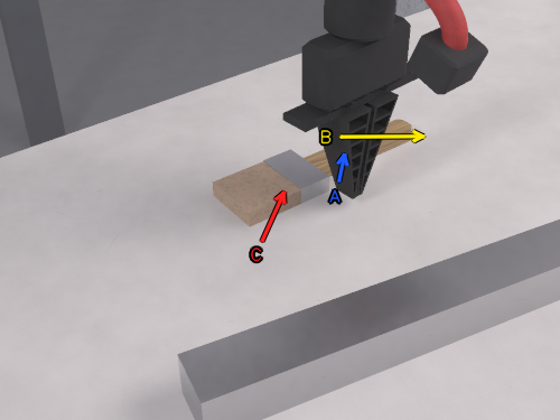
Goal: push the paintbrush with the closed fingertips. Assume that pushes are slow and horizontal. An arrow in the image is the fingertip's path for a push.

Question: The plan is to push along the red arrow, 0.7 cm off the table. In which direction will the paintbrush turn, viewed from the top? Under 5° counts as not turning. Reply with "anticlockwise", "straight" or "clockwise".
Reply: clockwise
